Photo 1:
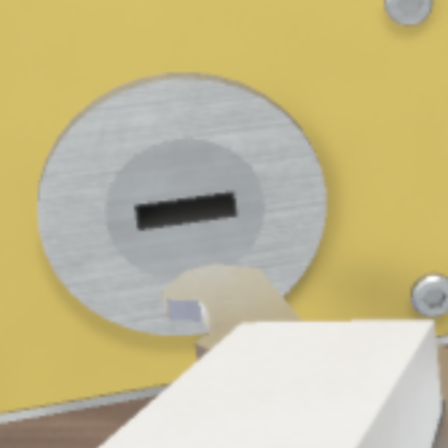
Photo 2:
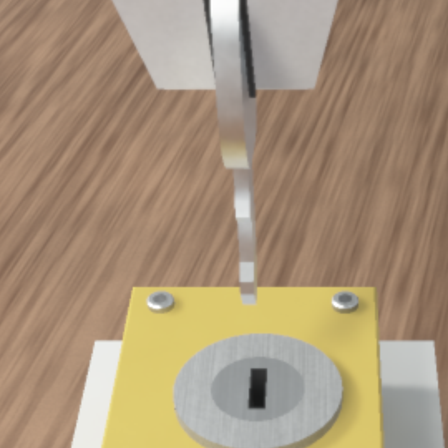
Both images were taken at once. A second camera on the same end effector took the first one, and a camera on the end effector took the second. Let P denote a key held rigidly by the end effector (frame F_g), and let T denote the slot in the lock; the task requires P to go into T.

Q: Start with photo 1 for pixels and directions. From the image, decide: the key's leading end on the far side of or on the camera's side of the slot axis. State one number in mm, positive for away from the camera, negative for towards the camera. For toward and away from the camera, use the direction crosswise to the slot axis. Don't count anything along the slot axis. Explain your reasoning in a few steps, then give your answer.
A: Photo 1: tip at x=202, y=277, slot at x=186, y=210
Photo 2: tip at x=250, y=300, slot at x=257, y=388
Let g be the gap along the axis, d the offset away from photo 1's camera, and s the offset to the right in photo 1
s ≈ 0.2 mm
In photo 1 it looks 5.8 mm out along the axis: 0.36 g + 0.93 d = 5.8
In photo 2 it looks 12.1 mm out along the axis: 0.74 g - 0.03 d + 0.68 s = 12.1
Solving: g = 16.2 mm, d = 0.0 mm
So: 0.0

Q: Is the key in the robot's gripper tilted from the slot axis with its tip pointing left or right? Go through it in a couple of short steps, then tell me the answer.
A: Tip at x=202, y=277
10 mm back along its center line: x=235, y=322
If it were straight, that would be at x=212, y=326
The difference has a component of 23.7 px right
At about 13.21 px/mm, that's 23.7 / 13.21 = 1.8 mm
Its rear end leans asin(1.8 / 10) = 10° that way, so its tip points left
So: left

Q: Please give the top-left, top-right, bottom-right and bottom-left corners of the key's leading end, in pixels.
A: x=185, y=270, x=215, y=263, x=218, y=283, x=188, y=290

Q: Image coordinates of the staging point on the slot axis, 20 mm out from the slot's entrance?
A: x=203, y=297

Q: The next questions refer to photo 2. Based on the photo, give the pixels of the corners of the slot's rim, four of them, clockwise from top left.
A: x=250, y=368, x=267, y=368, x=265, y=408, x=247, y=408

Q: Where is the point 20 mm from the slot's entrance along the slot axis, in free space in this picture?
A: x=249, y=278

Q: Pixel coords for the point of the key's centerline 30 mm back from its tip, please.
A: x=237, y=71

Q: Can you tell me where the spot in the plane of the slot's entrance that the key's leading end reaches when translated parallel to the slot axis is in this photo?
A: x=256, y=387

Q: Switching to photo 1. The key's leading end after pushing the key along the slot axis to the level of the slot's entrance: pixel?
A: x=188, y=208
